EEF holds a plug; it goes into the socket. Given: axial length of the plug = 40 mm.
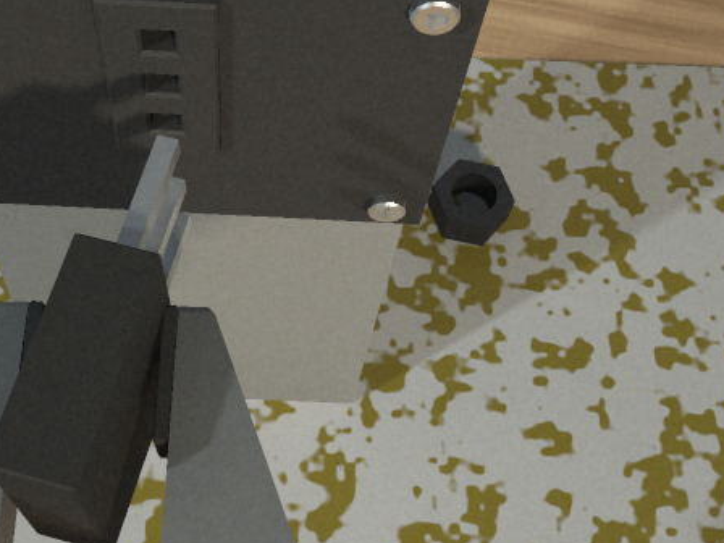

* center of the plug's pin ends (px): [175, 182]
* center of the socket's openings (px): [162, 86]
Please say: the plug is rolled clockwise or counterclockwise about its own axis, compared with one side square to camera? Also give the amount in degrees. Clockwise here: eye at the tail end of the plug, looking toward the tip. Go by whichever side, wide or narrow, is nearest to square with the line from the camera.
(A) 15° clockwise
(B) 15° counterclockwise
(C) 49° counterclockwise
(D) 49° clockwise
B
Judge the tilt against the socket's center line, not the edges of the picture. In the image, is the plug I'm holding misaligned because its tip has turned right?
Yes
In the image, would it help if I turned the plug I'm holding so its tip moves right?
No
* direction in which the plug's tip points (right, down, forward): [0.26, -0.89, 0.38]
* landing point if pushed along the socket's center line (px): [182, 89]
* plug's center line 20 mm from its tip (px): [118, 336]
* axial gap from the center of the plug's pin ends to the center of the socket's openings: 12.7 mm
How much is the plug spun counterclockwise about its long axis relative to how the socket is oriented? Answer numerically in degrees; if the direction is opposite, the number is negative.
2
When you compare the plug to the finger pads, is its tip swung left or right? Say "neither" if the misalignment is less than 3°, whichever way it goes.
right
